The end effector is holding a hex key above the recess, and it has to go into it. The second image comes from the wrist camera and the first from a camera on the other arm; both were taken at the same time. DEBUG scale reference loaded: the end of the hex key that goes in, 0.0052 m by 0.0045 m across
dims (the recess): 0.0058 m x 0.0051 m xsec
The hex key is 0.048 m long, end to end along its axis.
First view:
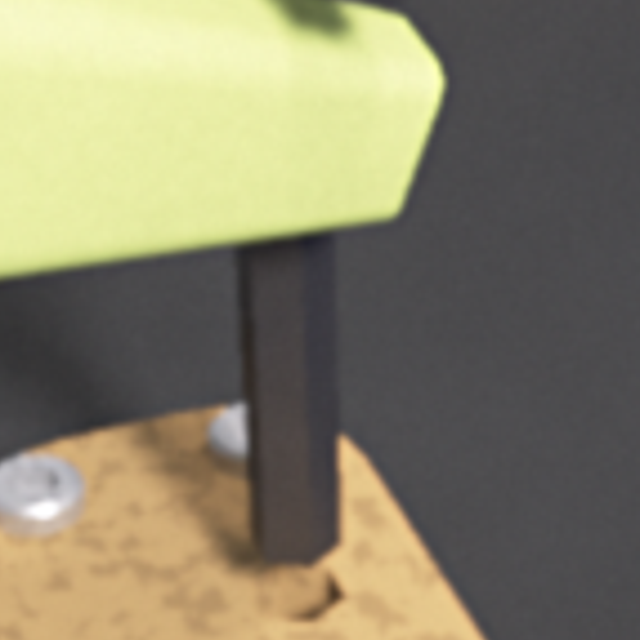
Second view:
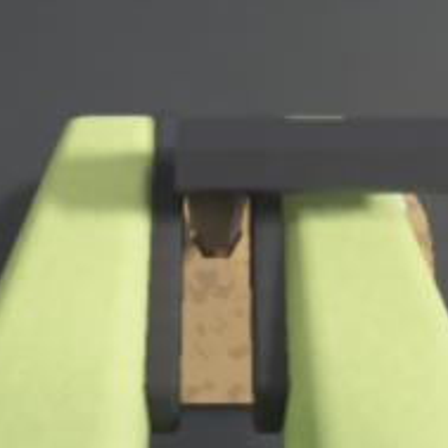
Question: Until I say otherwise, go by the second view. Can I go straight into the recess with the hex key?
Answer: Yes. It's lined up and straight, so slide it straight in.
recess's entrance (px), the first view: (294, 592)
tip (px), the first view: (296, 544)
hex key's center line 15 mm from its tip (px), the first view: (287, 324)
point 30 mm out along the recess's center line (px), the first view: (269, 129)
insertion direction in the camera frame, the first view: [0.01, 0.78, 0.63]
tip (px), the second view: (216, 228)
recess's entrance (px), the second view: (216, 233)
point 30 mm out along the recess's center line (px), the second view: (205, 197)
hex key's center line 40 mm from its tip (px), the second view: (216, 168)
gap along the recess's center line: 0.34 cm
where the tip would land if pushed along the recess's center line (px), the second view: (217, 231)
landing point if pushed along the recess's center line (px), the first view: (299, 592)
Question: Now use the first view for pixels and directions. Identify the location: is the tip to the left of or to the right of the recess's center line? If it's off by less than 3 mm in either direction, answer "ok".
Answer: ok
